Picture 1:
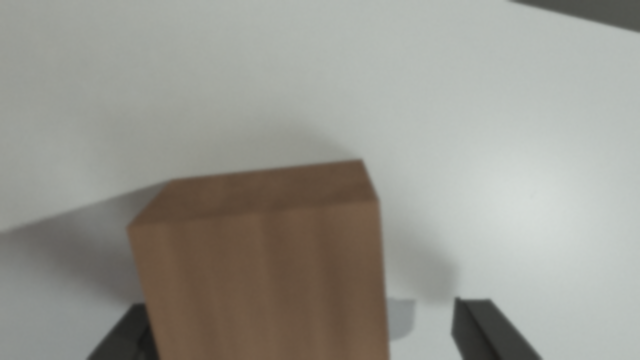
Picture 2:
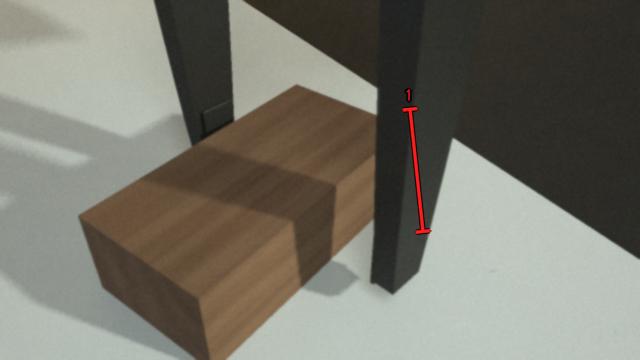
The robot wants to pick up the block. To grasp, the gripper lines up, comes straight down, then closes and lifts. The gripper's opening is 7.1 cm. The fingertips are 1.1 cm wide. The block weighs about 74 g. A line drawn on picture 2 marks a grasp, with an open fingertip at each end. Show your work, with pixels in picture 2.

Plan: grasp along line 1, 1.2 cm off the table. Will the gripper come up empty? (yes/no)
Open fingertips: [423, 231] and [410, 109]
Way in: clear.
The fingers overlap it by 1.7 cm from their tips.
They only catch its edge, so the first finger pushes it aside.
Answer: yes
